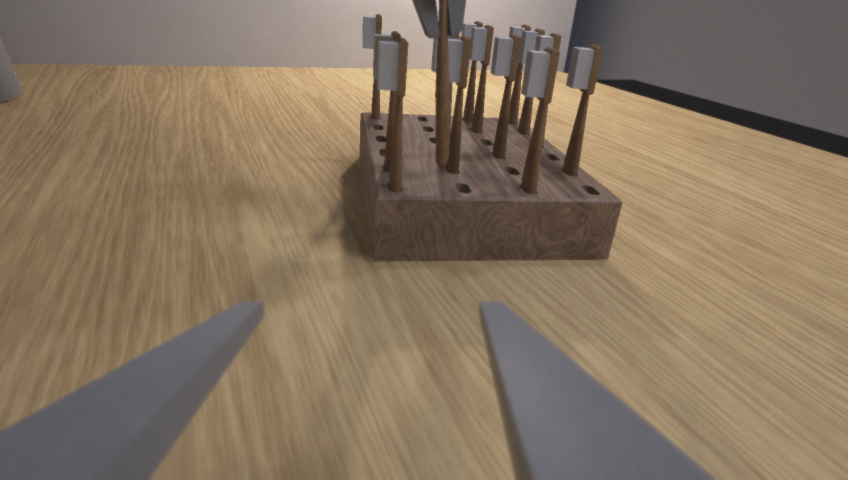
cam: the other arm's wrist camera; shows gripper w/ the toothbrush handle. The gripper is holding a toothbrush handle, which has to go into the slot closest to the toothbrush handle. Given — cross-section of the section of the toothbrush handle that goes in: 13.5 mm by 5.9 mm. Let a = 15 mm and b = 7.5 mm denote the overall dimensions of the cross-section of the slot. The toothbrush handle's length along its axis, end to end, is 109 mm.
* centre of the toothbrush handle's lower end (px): [442, 164]
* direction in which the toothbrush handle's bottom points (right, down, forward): [0.01, 0.82, 0.57]
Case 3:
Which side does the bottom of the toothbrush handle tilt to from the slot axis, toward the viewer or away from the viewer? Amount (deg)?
9.3° away
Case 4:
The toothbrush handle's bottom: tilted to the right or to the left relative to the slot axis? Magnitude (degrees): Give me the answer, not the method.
4.4° right
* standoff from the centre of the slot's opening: 10.8 mm
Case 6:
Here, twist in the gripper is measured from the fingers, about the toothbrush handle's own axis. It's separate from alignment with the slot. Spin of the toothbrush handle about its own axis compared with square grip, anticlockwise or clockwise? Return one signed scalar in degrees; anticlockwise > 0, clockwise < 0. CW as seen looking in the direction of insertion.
-28.5
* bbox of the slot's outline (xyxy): [454, 183, 471, 193]
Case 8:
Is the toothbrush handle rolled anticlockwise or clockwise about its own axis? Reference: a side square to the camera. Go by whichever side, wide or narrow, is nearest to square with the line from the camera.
clockwise
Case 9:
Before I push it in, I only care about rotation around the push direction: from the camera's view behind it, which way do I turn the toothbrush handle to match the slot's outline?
Counterclockwise
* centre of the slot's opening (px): [463, 188]
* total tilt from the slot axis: 10.3°
